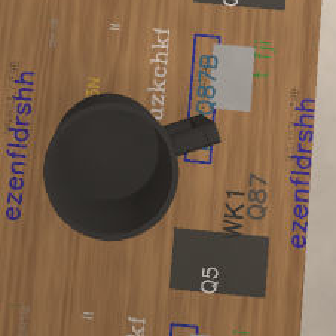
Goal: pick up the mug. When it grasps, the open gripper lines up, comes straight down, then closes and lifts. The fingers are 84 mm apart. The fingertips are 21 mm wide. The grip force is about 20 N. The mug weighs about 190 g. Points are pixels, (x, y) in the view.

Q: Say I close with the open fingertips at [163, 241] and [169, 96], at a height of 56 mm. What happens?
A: It's held firmly, and lifts cleanly.
